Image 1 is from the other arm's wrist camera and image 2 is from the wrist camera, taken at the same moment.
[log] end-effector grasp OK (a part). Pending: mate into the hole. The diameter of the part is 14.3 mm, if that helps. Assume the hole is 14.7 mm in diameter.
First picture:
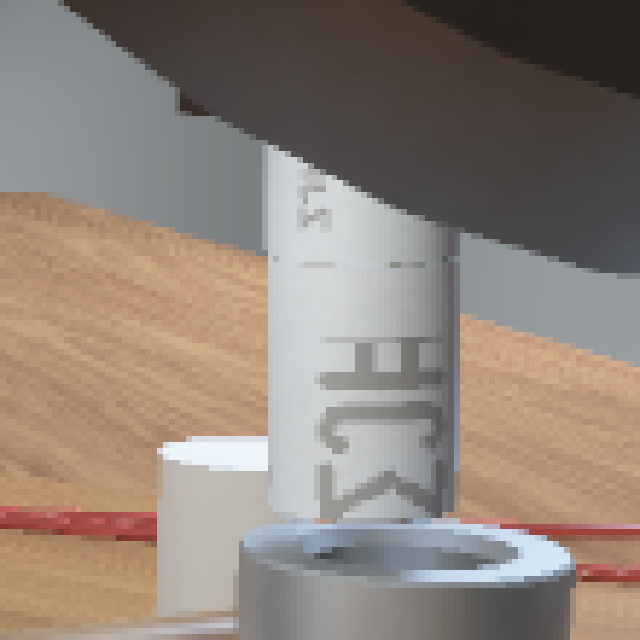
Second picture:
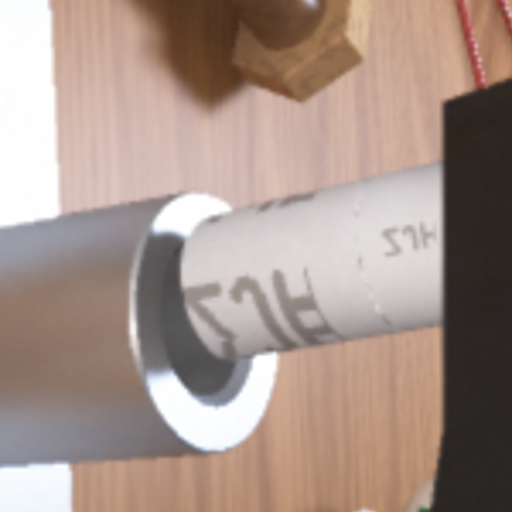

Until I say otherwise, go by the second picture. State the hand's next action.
Tilt the part's back end 3° toward the bottom of the picture, pivoting on its leading end. Move the part 3.0 mm toward the bottom of the picture and 1.8 mm further from the camera. Then slide it straight in.
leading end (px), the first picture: (363,510)
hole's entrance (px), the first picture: (407,547)
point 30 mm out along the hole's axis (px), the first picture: (430,142)
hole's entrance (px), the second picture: (211,320)
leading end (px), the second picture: (221,287)
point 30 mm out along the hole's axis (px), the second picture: (495,285)
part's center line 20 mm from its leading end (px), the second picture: (405,250)
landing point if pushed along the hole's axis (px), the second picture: (198,290)
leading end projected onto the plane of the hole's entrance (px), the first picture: (361,546)
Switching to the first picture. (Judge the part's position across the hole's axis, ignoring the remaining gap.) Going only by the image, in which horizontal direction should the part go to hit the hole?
Rightward
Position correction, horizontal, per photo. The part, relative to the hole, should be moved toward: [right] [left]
Right
